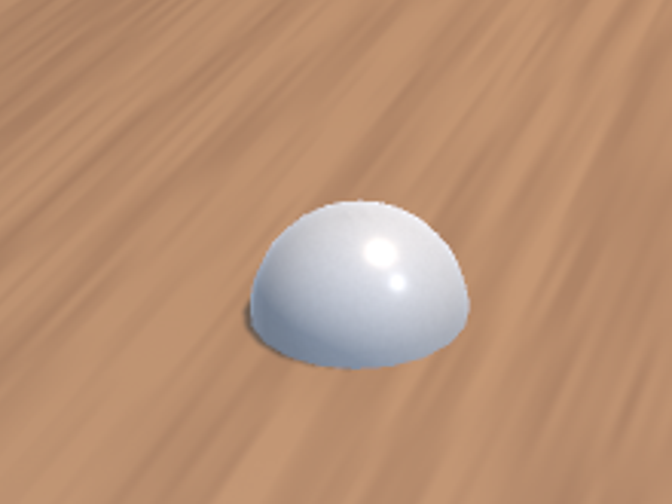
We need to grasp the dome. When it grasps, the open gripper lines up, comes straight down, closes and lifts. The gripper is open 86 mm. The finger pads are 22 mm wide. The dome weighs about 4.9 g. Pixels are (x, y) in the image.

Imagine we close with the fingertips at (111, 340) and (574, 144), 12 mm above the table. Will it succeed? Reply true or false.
false
